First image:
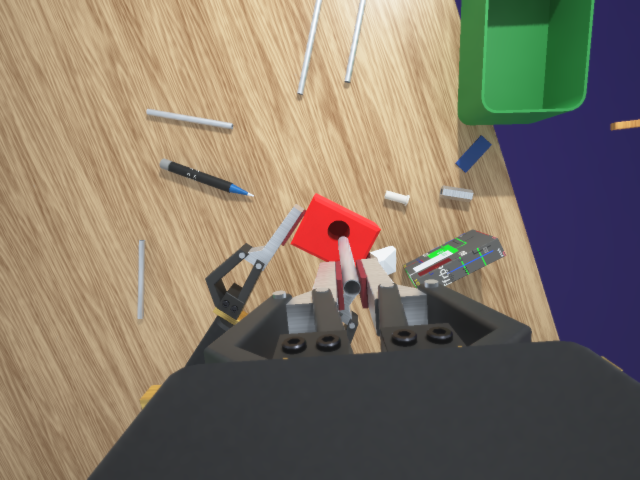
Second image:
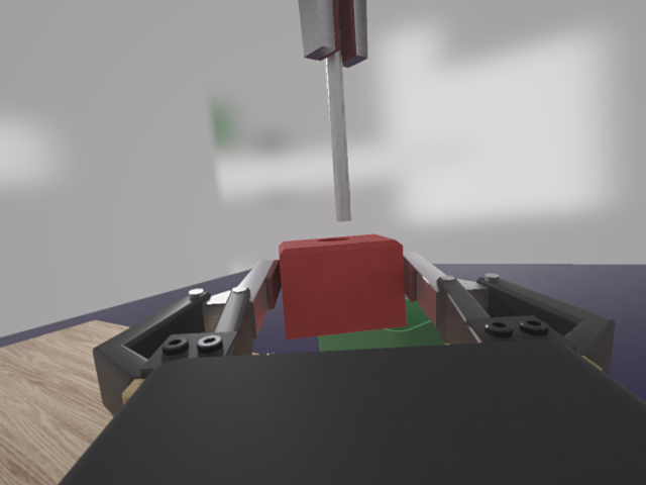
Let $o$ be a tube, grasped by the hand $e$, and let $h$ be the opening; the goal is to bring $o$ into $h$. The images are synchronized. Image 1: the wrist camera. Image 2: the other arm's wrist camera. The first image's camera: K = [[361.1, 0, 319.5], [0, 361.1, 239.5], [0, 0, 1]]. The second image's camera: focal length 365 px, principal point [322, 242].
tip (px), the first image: [343, 241]
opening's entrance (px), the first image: [338, 231]
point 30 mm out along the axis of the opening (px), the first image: [339, 239]
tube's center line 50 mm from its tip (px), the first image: [346, 258]
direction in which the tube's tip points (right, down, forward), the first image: [0.03, -0.18, 0.98]
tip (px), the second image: [344, 221]
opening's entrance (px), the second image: [333, 239]
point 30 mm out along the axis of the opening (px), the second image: [329, 178]
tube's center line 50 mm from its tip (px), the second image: [337, 115]
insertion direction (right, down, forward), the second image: [0.07, 0.99, 0.11]
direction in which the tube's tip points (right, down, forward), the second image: [0.07, 0.99, 0.11]
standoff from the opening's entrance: 8.9 mm
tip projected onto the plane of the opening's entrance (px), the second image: [345, 239]
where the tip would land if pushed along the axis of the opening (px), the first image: [342, 239]

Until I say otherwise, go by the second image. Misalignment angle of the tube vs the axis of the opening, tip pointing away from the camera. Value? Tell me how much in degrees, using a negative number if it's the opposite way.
0.0

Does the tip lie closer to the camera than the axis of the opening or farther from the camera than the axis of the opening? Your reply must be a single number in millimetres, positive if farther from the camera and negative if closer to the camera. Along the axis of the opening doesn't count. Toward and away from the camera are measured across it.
-2.9

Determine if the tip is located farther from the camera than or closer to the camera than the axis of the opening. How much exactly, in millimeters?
closer, 2.9 mm

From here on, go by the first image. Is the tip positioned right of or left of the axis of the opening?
right
